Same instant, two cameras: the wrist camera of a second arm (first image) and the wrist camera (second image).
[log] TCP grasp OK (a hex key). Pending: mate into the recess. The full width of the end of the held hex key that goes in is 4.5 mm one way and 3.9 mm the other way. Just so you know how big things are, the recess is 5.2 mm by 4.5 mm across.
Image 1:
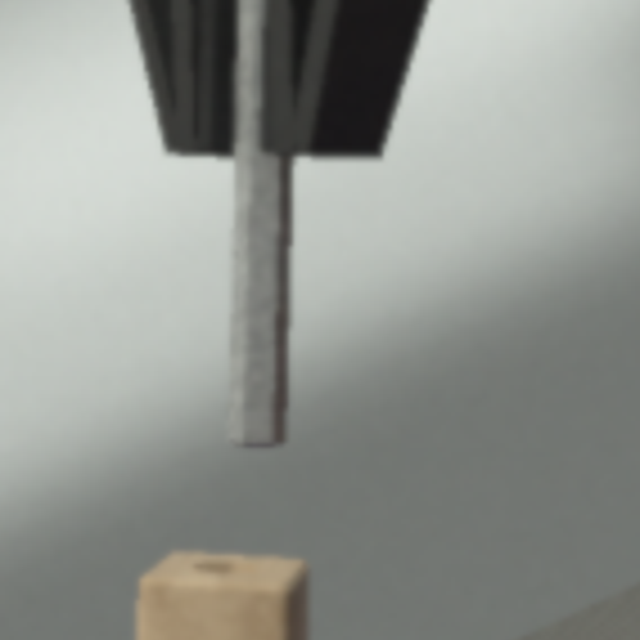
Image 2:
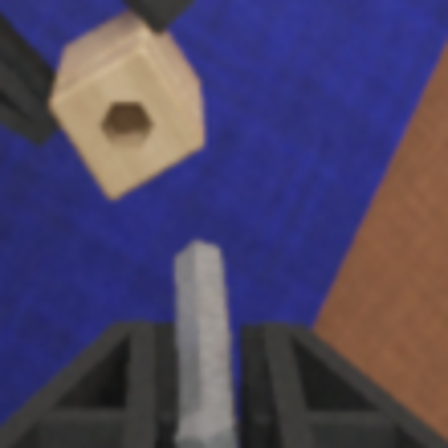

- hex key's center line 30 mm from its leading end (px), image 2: (206,403)
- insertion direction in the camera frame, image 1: [-0.03, 1.00, 0.04]
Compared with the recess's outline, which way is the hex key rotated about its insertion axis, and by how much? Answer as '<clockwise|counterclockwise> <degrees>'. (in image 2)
clockwise 20
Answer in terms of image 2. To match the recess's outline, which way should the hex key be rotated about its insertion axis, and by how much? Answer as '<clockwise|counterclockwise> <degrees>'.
counterclockwise 20
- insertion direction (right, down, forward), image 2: [-0.02, -0.15, 0.99]
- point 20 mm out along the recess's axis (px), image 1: (234,285)
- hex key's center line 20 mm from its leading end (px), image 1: (263,184)
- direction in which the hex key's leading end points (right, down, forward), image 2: [-0.02, -0.15, 0.99]
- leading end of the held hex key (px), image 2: (199,263)
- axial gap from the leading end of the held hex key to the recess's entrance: 7 mm
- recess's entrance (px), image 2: (127,125)
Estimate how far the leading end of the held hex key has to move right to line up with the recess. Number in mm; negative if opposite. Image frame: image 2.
-7
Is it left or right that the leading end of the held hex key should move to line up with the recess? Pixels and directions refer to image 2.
left
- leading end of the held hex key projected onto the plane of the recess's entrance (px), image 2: (198,236)
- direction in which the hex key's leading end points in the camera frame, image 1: [-0.03, 1.00, 0.04]
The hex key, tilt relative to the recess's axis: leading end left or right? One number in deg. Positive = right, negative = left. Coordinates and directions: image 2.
0
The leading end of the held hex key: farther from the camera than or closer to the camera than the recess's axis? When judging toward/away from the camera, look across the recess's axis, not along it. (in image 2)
farther
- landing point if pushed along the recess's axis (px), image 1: (254,540)
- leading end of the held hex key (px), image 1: (256,444)
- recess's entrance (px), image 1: (226,567)
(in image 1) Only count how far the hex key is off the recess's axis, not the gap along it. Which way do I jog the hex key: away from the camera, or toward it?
toward
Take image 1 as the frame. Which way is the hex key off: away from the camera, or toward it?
away
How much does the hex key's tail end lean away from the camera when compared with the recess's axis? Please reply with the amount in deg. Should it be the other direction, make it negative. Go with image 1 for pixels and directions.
0
